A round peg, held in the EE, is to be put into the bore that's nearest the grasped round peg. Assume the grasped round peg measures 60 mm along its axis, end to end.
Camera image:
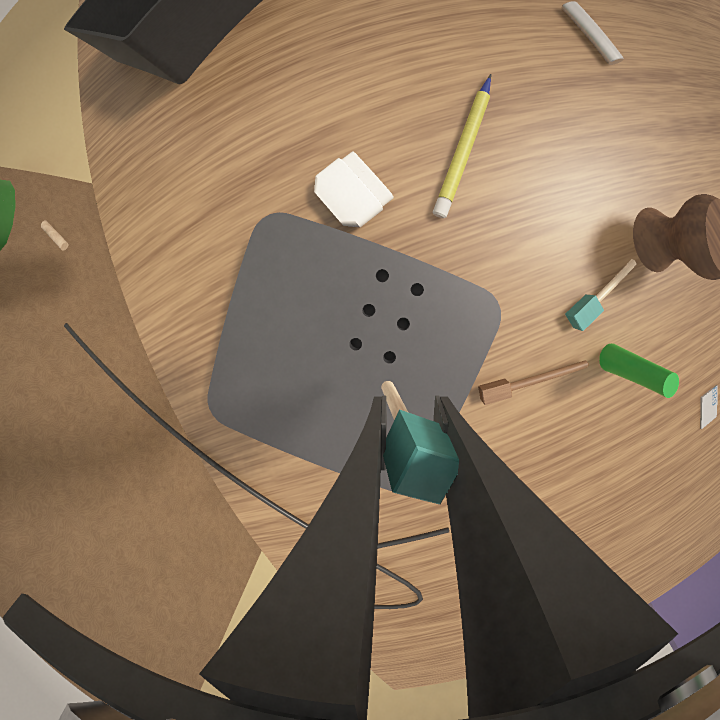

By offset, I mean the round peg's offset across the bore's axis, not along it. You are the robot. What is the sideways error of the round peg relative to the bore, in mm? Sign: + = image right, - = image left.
-0.9 mm
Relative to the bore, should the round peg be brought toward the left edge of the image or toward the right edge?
It should be brought toward the right edge.
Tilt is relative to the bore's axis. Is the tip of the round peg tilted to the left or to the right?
The tip is tilted to the left.
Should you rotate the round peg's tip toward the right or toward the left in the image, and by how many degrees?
Toward the right, 7.8°
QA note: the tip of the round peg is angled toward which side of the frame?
Left
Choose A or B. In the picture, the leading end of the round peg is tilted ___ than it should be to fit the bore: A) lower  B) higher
A
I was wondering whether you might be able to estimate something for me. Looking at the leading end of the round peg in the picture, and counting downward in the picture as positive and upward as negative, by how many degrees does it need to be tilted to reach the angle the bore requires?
-1.7°
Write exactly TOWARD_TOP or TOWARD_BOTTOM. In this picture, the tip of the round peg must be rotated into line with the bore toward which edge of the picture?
TOWARD_TOP
